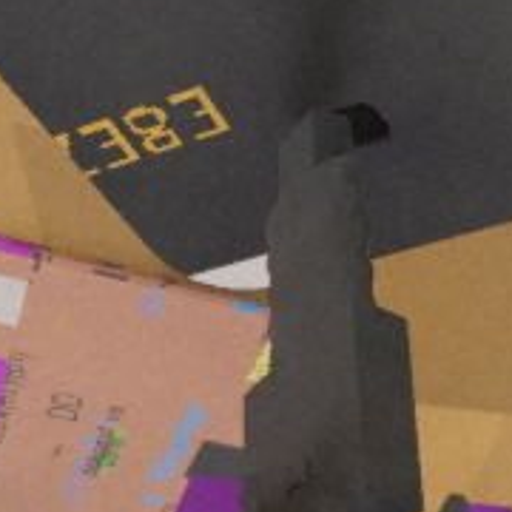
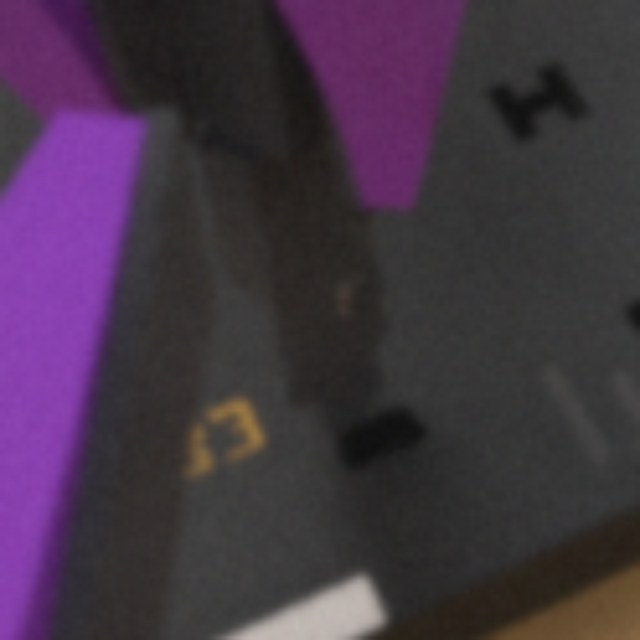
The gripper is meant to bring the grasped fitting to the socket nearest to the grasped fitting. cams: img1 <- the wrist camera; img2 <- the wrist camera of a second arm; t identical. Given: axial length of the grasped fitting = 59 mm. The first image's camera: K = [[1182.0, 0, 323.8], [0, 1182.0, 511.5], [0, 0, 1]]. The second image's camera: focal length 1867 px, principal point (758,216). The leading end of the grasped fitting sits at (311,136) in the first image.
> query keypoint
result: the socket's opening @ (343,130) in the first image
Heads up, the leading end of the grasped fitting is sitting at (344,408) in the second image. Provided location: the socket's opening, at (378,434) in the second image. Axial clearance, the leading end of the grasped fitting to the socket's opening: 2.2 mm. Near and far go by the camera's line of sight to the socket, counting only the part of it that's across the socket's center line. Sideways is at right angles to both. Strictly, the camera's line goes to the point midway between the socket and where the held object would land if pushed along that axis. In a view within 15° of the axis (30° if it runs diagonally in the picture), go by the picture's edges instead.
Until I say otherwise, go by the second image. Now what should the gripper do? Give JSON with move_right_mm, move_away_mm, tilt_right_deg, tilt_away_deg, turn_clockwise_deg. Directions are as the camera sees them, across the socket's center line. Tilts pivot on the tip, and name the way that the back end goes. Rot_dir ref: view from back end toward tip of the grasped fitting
{"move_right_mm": 2.1, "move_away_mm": -2.1, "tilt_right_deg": -4, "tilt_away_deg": -1, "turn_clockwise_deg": 31}

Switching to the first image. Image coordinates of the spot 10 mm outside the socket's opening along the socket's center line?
(341,221)

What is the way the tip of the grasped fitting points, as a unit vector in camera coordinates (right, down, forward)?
[-0.04, -0.87, 0.49]

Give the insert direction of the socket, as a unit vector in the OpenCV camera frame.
[0.02, -0.89, 0.46]

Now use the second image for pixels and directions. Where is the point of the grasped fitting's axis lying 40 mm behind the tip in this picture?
(285,72)

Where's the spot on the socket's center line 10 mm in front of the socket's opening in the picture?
(360,368)

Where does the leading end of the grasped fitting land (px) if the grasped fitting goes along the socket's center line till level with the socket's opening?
(348,422)

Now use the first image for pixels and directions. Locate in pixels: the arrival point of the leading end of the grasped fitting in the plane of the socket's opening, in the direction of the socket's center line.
(312,117)

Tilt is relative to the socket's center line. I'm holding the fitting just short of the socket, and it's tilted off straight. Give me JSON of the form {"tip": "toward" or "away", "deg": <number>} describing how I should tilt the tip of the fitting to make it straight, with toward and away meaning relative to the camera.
{"tip": "toward", "deg": 1.7}

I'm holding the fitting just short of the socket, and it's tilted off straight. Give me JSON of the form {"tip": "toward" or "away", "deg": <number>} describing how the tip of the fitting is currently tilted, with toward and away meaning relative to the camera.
{"tip": "away", "deg": 1.7}

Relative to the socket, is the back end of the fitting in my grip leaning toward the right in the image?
Yes

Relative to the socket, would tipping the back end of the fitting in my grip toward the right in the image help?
No
